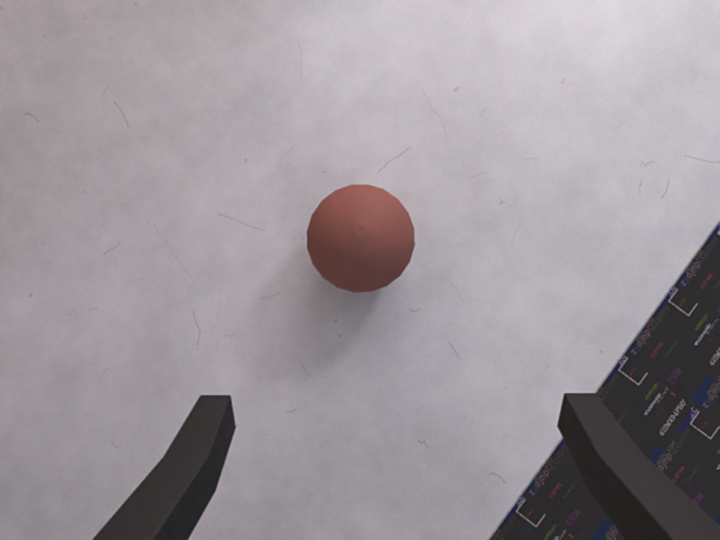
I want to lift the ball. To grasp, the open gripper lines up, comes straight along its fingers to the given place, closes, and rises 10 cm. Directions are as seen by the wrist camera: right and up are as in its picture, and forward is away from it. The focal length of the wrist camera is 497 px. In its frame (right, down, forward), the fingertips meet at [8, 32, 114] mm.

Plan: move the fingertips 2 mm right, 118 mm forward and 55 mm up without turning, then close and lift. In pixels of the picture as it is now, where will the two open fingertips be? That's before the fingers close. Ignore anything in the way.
[301, 222] and [462, 221]

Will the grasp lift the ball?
No.

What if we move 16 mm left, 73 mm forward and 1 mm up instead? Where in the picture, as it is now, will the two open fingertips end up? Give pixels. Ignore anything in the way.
[240, 353] and [438, 352]

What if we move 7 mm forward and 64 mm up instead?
[240, 142] and [548, 139]

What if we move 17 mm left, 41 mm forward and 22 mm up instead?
[213, 304] and [453, 302]

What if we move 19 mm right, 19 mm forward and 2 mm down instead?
[323, 397] and [603, 396]

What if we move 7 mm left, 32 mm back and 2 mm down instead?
[143, 477] and [597, 476]

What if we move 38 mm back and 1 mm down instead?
[169, 492] and [662, 490]

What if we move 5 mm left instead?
[209, 412] and [536, 410]
